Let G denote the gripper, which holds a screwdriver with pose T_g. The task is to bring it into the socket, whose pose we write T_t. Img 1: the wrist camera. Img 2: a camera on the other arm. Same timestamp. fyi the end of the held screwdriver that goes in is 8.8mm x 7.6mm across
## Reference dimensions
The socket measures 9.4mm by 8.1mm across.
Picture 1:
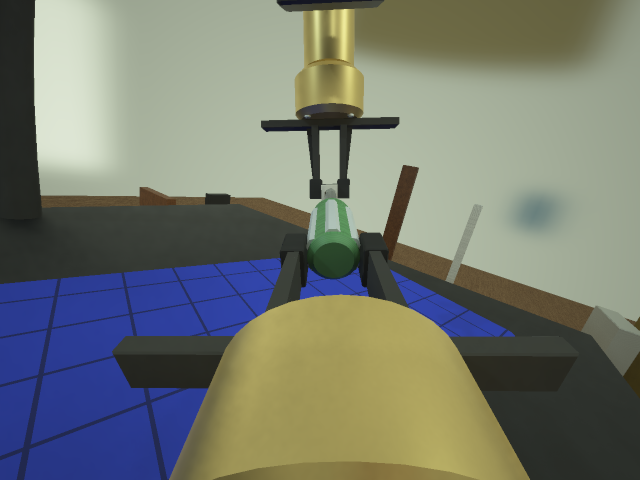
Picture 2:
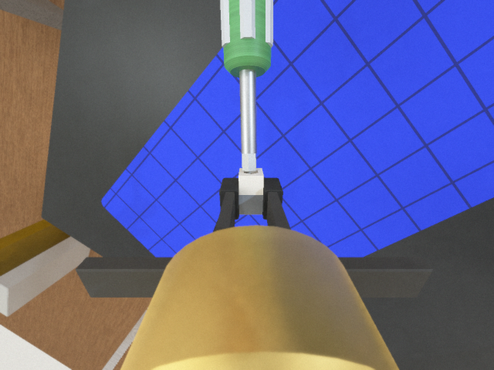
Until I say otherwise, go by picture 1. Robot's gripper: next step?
Tilt the screwdriver's tail end 10 deg toward the top of the picture, pivoting on its tip. Turn it 6 deg anticlockwise, as seen from its tail end. Shift the screwdriver 1 mm to the left and 2 mm toward the bottom of the picture. Then slide it straight in.
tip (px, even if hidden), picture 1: x=330, y=192
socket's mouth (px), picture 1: x=329, y=194
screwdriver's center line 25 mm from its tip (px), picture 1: x=330, y=202
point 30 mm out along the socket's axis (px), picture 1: x=328, y=199
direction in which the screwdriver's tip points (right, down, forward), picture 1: [0.02, -0.44, 0.90]
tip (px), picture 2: x=249, y=171
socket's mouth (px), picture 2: x=250, y=171
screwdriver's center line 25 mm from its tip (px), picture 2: x=248, y=125
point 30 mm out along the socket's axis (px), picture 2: x=251, y=116
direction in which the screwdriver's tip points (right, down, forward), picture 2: [0.02, 0.98, 0.18]
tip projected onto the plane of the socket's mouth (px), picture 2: x=249, y=172
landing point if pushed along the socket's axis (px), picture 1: x=330, y=192

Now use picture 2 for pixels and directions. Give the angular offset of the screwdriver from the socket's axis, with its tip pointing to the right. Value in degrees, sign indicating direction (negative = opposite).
1

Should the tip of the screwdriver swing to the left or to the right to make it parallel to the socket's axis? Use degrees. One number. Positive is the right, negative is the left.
-1

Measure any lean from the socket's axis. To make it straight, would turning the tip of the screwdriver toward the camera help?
No
